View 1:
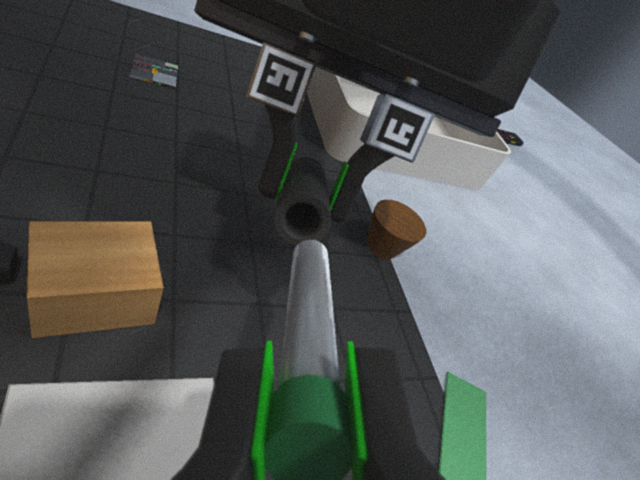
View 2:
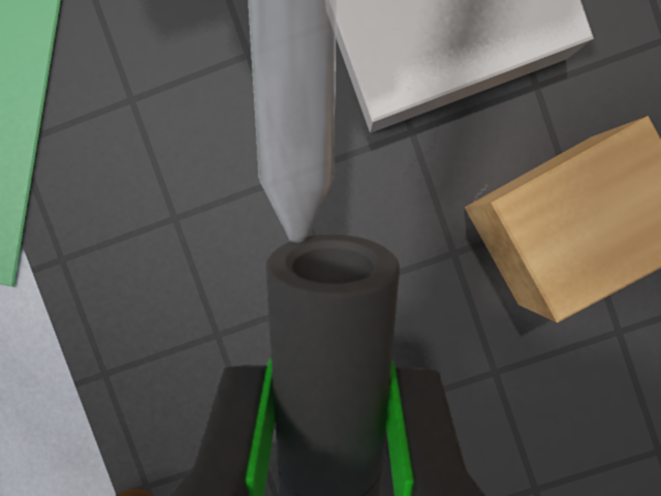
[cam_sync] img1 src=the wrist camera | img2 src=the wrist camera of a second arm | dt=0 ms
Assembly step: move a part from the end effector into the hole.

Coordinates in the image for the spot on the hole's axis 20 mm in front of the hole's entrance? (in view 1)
(300, 244)
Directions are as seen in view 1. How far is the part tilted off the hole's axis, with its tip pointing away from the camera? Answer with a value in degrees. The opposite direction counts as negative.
0
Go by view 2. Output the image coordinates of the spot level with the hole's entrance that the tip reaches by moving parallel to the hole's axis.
(298, 239)
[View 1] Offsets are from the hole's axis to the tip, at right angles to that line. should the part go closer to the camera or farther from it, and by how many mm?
closer to the camera, 8 mm
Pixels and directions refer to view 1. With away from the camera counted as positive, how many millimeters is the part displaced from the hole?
8 mm
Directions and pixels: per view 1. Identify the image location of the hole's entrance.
(302, 220)
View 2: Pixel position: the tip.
(298, 238)
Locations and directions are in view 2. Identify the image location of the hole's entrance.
(332, 259)
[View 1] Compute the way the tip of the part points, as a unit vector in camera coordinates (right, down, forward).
[-0.02, -0.35, 0.94]
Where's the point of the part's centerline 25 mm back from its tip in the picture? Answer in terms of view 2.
(293, 47)
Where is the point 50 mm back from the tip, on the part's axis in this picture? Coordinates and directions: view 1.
(309, 335)
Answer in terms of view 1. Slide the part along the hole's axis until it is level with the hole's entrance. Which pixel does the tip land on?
(310, 244)
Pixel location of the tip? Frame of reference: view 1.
(310, 244)
